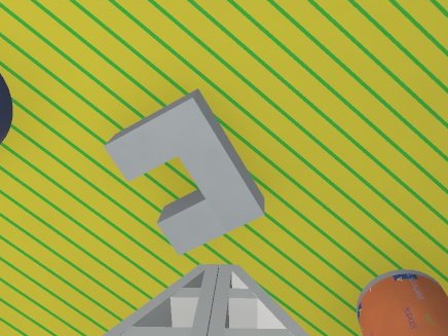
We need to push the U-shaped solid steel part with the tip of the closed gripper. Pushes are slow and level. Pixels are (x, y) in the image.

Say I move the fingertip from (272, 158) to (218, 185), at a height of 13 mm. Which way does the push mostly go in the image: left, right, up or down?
left

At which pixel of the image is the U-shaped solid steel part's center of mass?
(193, 170)

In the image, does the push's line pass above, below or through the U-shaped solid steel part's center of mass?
Below it

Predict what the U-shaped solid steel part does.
It slides, and turns clockwise by about 25° (seen from above).
